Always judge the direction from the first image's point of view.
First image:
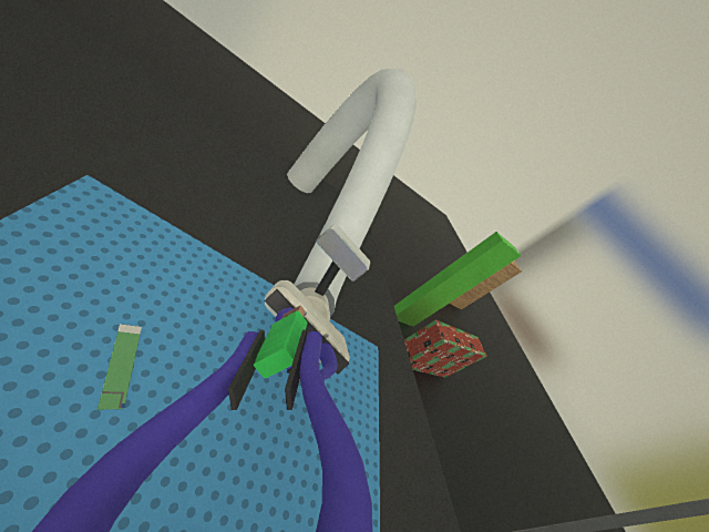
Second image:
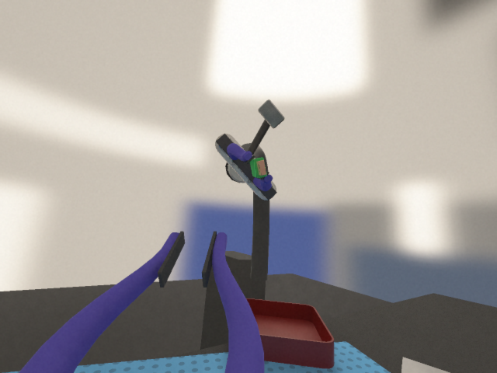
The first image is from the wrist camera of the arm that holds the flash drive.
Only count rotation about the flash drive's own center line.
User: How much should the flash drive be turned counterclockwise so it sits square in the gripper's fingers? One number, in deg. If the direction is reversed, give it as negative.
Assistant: -30
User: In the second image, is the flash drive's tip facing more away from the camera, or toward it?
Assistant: Toward
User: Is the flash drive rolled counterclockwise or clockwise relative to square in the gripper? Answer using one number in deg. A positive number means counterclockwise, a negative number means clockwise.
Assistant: 30
